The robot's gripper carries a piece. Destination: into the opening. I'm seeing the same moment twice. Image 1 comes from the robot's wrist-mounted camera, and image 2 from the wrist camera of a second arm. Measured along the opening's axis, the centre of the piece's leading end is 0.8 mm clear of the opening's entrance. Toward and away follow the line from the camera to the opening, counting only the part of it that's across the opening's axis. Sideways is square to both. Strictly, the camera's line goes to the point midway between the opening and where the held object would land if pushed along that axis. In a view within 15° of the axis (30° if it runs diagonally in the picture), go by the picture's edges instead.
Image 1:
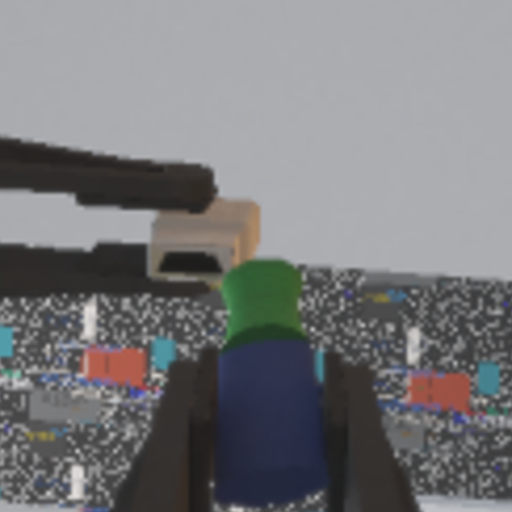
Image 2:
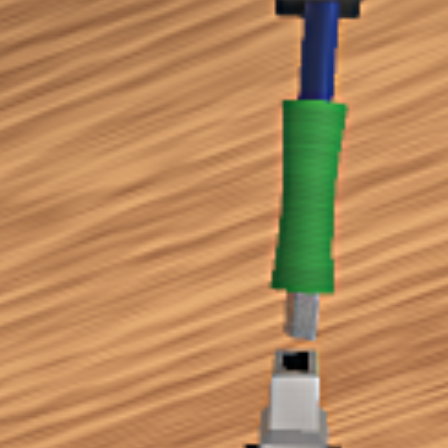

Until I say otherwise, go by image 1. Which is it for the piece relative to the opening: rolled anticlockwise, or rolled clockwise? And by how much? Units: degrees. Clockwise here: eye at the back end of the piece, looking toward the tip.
anticlockwise, 9.9 degrees
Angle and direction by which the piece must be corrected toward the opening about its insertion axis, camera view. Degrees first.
9.9° clockwise
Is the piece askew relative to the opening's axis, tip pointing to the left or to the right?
left
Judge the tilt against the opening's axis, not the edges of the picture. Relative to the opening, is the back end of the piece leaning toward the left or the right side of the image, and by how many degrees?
Toward the right side, 7.8 degrees
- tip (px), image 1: [261, 270]
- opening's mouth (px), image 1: [191, 263]
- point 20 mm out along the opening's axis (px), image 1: [167, 306]
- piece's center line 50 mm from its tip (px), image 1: [268, 422]
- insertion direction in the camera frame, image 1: [0.07, -0.36, 0.93]
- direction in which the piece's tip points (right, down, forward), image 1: [-0.06, -0.40, 0.91]
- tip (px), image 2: [298, 335]
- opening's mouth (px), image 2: [295, 361]
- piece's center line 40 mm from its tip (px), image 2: [319, 37]
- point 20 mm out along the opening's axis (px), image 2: [299, 207]
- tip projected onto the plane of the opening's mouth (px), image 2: [298, 341]
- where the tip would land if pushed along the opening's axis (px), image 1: [262, 269]
